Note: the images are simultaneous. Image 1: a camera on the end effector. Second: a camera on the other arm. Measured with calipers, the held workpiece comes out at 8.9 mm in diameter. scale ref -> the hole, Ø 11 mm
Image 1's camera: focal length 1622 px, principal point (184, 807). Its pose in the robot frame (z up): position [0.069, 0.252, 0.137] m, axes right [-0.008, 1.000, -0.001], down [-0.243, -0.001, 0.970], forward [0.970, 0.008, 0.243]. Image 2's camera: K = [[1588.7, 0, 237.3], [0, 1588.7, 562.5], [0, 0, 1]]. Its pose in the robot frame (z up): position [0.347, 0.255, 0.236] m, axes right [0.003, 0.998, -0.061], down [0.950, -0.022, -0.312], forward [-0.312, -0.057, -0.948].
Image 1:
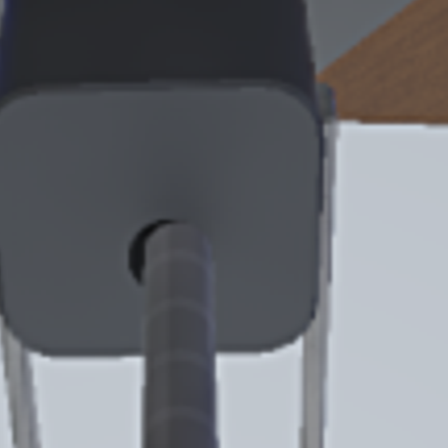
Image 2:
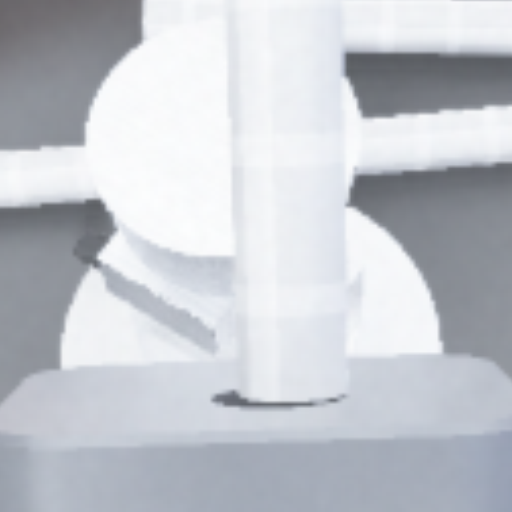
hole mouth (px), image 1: (169, 258)
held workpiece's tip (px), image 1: (178, 254)
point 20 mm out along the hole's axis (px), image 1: (169, 340)
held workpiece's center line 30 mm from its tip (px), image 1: (179, 385)
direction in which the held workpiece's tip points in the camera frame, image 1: [-0.01, -0.75, 0.66]
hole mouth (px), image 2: (278, 396)
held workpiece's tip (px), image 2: (293, 391)
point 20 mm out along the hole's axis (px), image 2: (271, 139)
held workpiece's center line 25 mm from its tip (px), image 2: (285, 67)
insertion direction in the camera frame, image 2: [0.04, 0.96, 0.26]
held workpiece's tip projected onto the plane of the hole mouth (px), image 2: (293, 394)
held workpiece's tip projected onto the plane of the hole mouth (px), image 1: (178, 253)

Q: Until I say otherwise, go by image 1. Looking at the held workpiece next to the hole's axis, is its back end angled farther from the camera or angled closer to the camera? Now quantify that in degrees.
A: farther, 1°

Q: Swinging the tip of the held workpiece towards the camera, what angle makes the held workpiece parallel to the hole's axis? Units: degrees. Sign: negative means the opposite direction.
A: -1

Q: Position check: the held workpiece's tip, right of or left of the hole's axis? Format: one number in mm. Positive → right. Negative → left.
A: 1.2

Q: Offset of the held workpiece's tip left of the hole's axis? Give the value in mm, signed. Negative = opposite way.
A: -1.2

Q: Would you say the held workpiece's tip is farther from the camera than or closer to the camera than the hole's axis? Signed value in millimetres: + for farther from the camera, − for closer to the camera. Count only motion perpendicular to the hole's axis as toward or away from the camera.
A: -0.8

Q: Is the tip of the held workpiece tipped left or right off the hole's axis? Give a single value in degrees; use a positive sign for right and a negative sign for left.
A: 0
